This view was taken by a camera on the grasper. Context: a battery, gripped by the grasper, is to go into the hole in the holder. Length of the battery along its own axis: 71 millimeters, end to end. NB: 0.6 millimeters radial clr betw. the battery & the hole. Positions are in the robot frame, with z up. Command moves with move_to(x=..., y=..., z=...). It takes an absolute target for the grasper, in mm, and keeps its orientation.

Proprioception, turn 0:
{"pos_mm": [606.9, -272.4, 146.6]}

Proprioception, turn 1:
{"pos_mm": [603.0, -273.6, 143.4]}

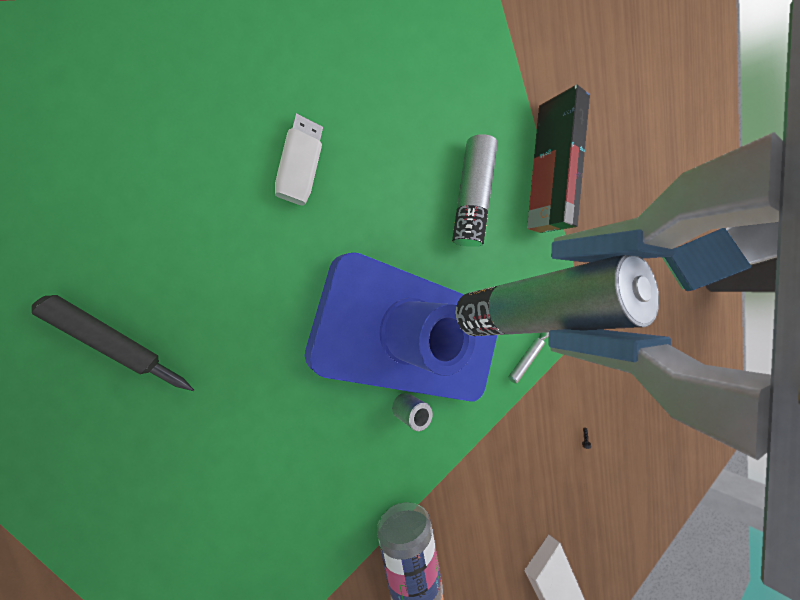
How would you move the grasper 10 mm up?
move_to(x=603.0, y=-273.6, z=153.4)
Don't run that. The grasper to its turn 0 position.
move_to(x=606.9, y=-272.4, z=146.6)
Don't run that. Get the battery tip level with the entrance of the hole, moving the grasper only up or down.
move_to(x=603.0, y=-273.6, z=134.0)
